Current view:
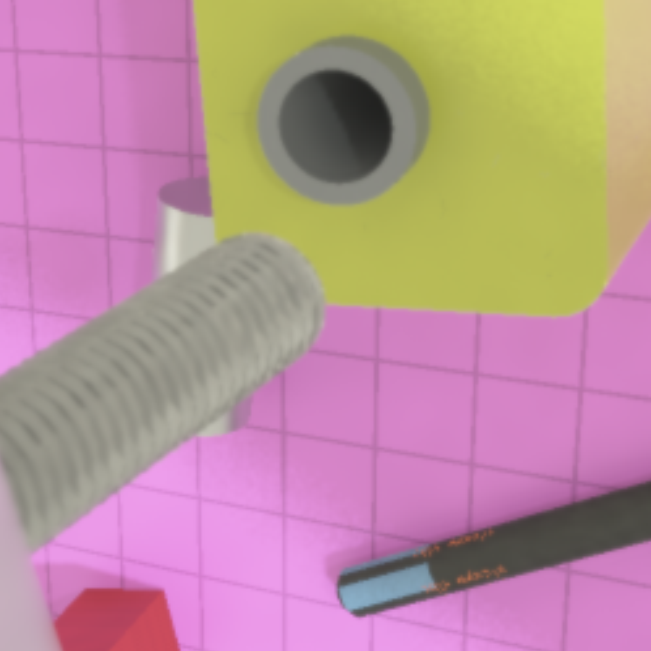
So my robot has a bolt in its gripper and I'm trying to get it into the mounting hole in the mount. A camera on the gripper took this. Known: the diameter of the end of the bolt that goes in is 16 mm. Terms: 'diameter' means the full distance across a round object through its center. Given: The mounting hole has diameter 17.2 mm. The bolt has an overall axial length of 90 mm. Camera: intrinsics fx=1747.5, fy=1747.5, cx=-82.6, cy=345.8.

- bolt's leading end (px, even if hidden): (265, 296)
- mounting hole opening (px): (334, 127)
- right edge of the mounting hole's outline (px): (392, 137)
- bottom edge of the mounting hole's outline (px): (328, 182)
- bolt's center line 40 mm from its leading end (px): (65, 429)
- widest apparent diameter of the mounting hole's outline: 118 px
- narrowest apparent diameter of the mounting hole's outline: 110 px
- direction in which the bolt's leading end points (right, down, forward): [0.62, -0.34, 0.70]
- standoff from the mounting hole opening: 64 mm
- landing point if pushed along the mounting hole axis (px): (435, 140)
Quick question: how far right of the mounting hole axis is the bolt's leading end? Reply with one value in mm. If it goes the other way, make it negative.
15
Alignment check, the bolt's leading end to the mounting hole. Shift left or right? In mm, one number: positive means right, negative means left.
-15
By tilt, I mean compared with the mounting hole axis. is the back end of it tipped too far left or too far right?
left
